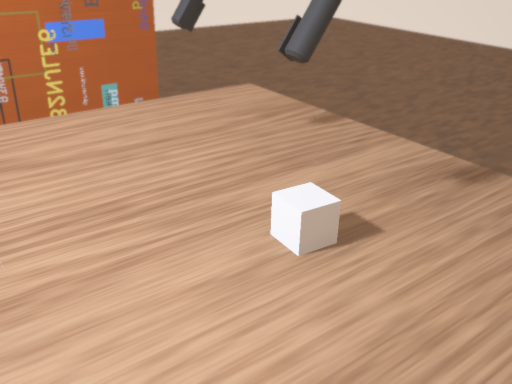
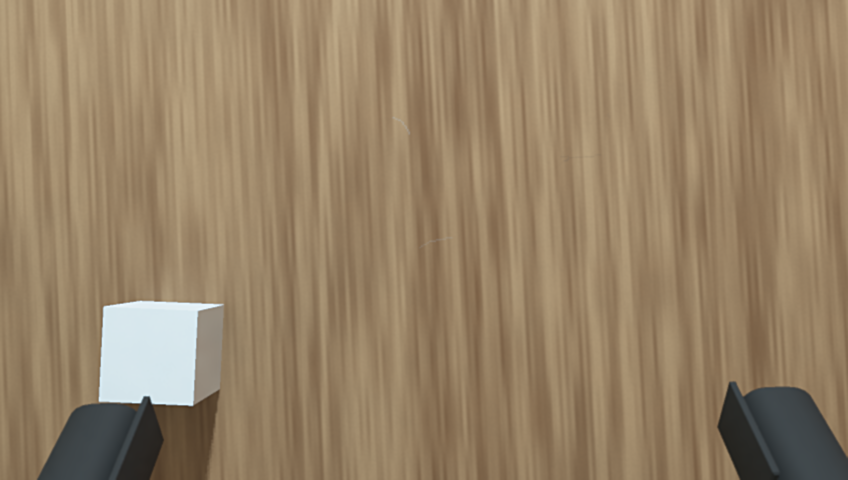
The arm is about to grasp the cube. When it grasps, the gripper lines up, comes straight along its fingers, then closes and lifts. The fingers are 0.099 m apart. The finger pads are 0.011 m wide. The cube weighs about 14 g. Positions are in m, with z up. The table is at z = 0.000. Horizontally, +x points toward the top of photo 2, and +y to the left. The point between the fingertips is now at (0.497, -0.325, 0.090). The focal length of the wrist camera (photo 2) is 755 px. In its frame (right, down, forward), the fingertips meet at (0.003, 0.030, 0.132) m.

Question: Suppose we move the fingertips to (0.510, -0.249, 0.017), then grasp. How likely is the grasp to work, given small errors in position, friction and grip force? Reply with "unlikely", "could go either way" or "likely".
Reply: likely

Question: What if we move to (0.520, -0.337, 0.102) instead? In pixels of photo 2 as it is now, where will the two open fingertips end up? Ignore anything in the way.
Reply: (206, 291) and (823, 274)

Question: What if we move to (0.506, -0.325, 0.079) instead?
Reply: (180, 358) and (698, 345)

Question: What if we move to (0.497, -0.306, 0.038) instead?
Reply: (161, 372) and (565, 362)

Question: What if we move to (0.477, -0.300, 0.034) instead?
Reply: (142, 449) and (537, 439)

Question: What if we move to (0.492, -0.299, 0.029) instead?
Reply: (144, 386) and (530, 376)

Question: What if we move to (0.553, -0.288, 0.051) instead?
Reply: (62, 135) and (492, 123)
